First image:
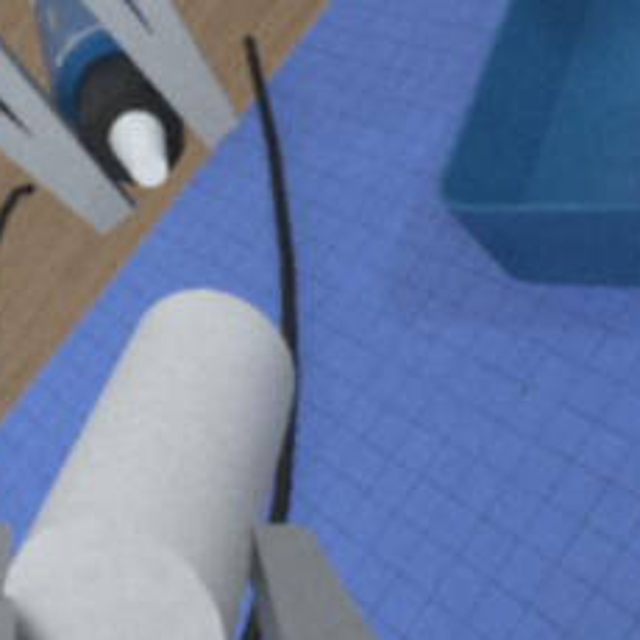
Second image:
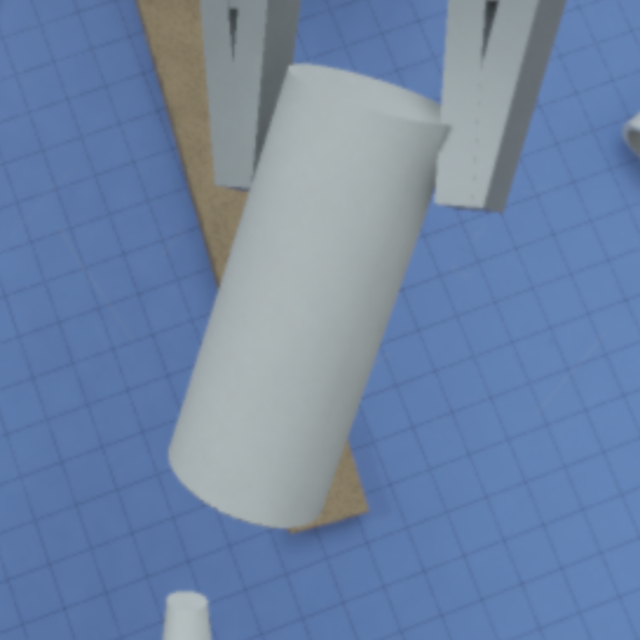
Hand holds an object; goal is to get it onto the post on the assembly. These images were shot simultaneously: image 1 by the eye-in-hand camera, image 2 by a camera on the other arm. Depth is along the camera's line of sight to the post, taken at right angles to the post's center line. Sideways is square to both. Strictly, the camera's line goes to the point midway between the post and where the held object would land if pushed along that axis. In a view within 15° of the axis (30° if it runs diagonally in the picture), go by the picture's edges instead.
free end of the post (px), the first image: [149, 170]
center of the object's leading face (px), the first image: [211, 368]
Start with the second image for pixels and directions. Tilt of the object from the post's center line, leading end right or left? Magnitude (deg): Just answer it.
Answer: left, 16 deg
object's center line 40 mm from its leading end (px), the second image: [369, 99]
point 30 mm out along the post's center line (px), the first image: [199, 296]
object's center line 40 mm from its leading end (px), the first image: [113, 622]
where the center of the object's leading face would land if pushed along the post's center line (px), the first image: [204, 349]
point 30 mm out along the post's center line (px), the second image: [186, 246]
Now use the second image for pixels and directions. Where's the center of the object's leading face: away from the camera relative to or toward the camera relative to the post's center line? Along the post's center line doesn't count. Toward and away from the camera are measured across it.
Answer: away
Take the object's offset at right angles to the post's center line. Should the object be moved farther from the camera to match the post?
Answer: No
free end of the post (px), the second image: [187, 600]
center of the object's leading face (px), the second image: [244, 478]
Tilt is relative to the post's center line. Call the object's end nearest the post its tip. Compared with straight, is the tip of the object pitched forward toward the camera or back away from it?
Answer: The tip is pitched back away from the camera.
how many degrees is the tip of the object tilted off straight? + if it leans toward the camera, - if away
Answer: -10°
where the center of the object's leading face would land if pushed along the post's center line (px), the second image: [244, 519]
